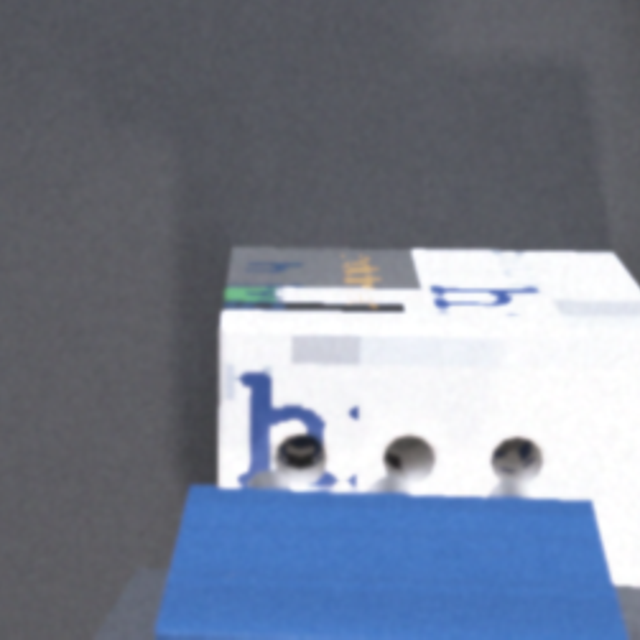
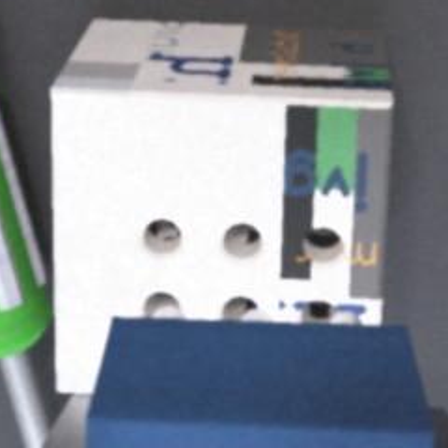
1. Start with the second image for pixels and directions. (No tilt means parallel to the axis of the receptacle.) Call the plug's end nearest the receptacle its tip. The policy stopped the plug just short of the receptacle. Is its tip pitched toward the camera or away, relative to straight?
Its tip is pitched away from the camera.
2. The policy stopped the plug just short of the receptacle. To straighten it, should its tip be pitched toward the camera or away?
Its tip should be pitched toward the camera.
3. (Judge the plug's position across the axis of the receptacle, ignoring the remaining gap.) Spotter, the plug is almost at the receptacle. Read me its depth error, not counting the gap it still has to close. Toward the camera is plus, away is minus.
-3 mm
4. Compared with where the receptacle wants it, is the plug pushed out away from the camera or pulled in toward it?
Pushed out
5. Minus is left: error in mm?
4 mm
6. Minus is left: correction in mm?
-4 mm
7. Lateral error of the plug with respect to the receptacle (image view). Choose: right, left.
Right
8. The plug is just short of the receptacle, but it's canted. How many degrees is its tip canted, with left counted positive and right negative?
+3°
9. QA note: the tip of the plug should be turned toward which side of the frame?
Right
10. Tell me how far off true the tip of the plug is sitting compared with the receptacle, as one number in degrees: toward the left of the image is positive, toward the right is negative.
3°
